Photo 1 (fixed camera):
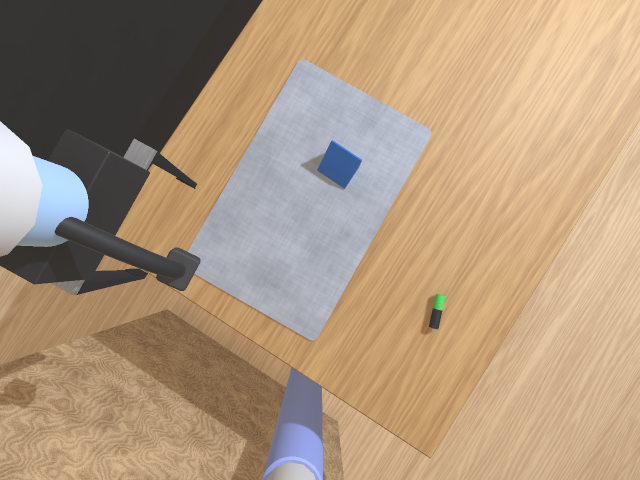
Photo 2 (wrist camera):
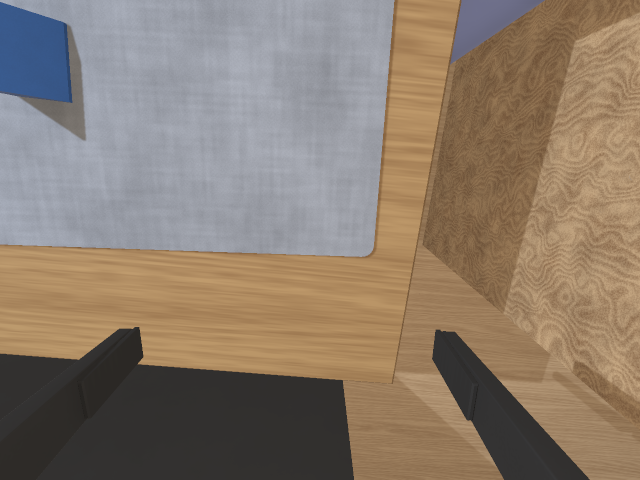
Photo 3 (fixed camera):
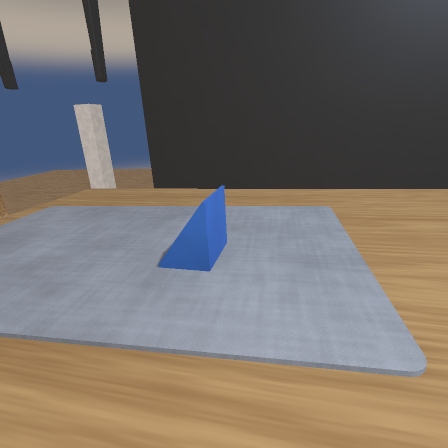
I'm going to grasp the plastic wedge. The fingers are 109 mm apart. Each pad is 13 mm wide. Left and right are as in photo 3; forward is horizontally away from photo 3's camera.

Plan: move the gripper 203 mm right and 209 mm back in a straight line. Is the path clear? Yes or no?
Yes
